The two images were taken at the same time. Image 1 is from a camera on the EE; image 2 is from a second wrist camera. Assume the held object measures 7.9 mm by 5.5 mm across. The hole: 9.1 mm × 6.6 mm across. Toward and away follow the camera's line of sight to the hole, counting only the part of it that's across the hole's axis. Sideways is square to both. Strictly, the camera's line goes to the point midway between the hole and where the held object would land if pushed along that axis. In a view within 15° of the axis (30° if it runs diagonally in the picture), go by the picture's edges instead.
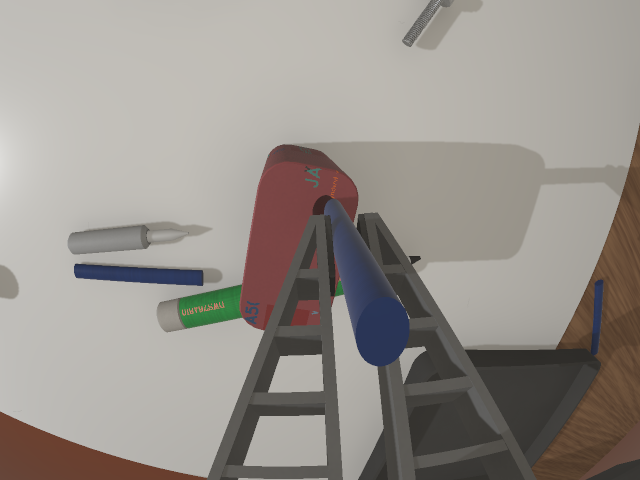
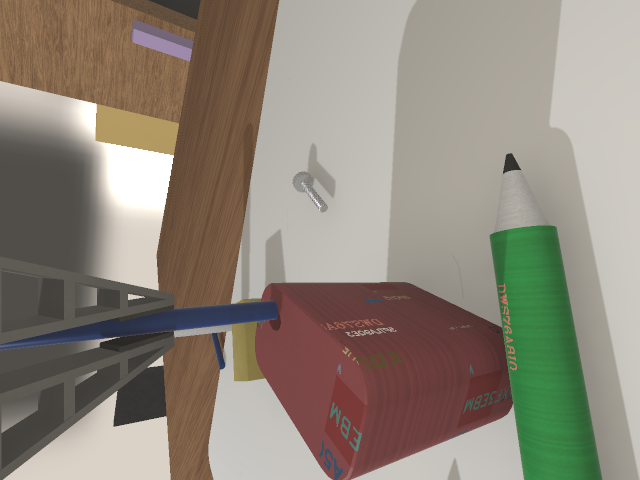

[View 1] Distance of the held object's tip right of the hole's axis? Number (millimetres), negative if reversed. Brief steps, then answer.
Tip at (333, 212), hole at (324, 210)
Gap along the axis ≈ 0.6 mm
Pushed straight in, it lands at (333, 212)
Its miss has a component of 7.8 px right
Scale that way ≈ 3.52 px/mm
Offset = 7.8 / 3.52 = 2.2 mm
So: 2.2

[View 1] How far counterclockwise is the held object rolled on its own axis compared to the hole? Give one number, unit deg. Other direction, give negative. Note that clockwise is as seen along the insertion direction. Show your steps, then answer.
Across its tip, its midline runs from (324, 212) to (343, 212)
Matched to the hole, that would run from (324, 210) to (343, 214)
So it's rolled about 14° counterclockwise
So: 14

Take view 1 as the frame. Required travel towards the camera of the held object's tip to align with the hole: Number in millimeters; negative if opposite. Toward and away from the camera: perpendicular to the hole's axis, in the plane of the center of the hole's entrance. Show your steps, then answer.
View 1: tip at (333, 212), hole at (324, 210)
View 2: tip at (273, 309), hole at (274, 318)
Let g be the gap along the axis, d the offset away from view 1's camera, and s the offset to the right in view 1
s ≈ 2.2 mm
In view 1 it looks 1.6 mm out along the axis: 0.29 g + 0.96 d - 0.04 s = 1.6
In view 2 it looks 0.1 mm out along the axis: 0.91 g - 0.41 d + 0.07 s = 0.1
Solving: g = 0.6 mm, d = 1.6 mm
So: 1.6

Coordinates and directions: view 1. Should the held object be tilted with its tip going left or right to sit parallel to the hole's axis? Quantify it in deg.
left, 1°

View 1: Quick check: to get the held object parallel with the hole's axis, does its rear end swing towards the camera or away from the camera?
away

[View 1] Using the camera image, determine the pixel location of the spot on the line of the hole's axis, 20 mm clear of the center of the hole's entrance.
(333, 233)

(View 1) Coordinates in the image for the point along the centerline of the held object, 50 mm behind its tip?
(357, 269)

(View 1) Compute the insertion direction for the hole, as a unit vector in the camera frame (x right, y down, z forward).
[-0.08, -0.32, 0.94]

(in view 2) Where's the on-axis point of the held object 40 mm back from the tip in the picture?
(113, 325)

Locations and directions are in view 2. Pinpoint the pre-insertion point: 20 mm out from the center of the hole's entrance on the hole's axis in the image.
(204, 323)

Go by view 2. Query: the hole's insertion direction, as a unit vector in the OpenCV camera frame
[0.84, 0.06, 0.53]

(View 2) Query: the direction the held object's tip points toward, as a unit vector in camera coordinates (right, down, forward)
[0.90, 0.00, 0.44]

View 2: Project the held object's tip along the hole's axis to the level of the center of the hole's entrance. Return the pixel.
(275, 309)

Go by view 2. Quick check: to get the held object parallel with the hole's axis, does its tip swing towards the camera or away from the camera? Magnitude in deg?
away, 7°
